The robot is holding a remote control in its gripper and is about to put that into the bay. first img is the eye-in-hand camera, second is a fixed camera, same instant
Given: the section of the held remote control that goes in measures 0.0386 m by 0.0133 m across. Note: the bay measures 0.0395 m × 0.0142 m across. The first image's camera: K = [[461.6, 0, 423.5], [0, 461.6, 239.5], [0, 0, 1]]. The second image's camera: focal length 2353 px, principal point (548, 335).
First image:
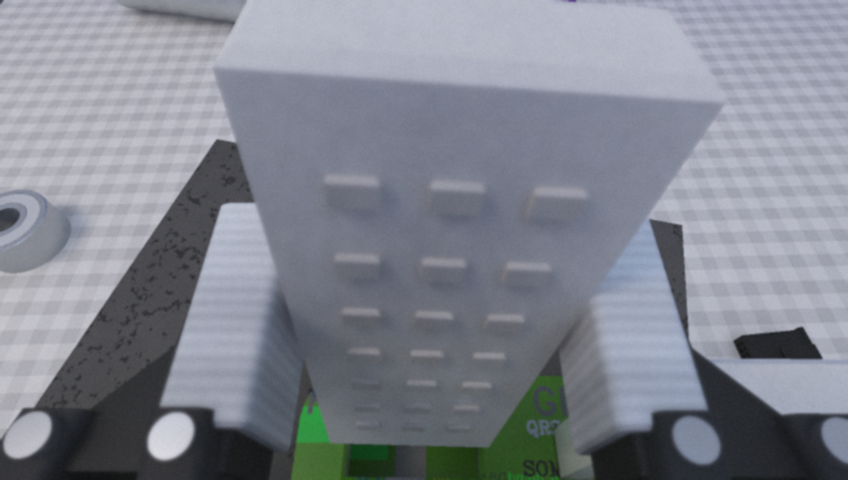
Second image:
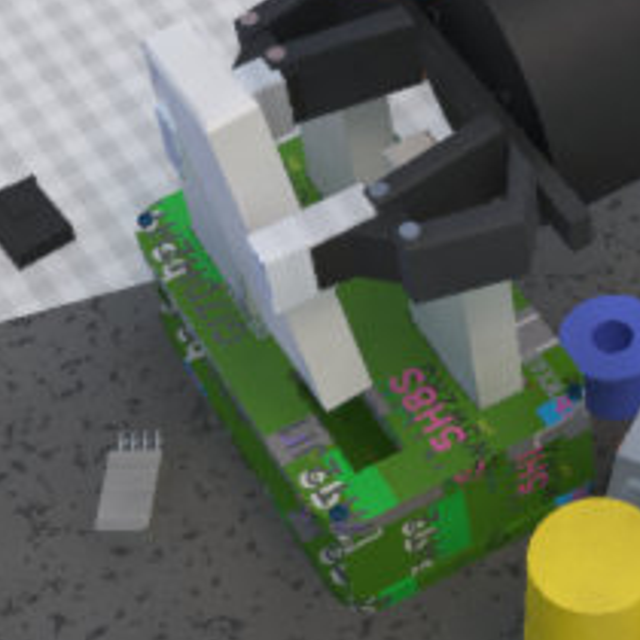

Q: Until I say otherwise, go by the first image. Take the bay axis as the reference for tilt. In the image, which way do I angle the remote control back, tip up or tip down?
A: Tip up

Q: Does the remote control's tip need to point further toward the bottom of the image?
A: No

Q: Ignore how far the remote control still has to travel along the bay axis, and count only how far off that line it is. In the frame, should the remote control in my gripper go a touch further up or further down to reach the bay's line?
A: down

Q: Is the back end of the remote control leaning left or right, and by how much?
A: Right, 4.9°
